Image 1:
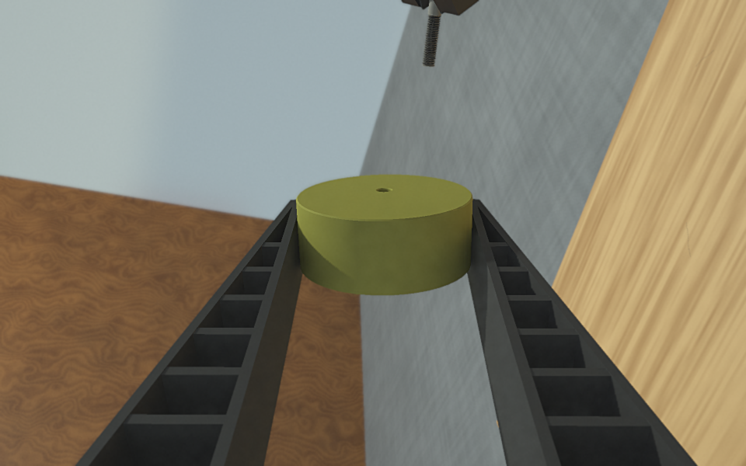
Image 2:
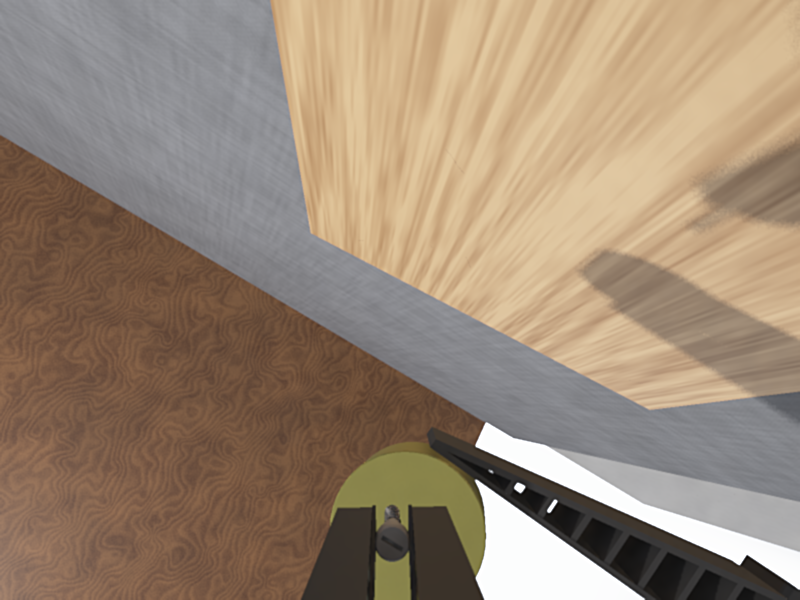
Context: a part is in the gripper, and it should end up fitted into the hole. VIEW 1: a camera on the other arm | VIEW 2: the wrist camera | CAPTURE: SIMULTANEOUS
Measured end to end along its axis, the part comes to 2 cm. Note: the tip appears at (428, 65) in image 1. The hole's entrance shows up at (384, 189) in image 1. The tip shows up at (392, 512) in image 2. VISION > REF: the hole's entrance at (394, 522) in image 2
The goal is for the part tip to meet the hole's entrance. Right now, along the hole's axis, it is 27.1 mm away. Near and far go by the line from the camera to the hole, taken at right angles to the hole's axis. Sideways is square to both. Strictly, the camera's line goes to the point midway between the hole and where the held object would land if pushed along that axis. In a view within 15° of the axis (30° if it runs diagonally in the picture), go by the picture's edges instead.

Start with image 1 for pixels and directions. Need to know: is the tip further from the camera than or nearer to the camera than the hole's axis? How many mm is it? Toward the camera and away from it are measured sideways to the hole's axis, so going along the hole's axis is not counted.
Further, 2.9 mm
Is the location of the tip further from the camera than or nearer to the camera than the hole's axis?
Further
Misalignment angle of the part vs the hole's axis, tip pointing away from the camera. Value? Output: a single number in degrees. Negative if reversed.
6
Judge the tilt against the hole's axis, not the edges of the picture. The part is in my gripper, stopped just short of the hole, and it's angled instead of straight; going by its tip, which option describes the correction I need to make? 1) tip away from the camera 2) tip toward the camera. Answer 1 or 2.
2
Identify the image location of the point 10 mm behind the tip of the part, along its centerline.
(434, 17)
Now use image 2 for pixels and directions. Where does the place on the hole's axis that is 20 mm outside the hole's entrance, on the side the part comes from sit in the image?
(380, 550)
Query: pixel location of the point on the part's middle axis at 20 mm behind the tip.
(392, 542)
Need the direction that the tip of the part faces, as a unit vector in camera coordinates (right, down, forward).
[-0.02, 0.15, 0.99]
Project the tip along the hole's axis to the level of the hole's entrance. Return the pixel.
(409, 482)
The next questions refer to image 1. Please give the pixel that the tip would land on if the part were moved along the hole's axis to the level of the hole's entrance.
(427, 186)
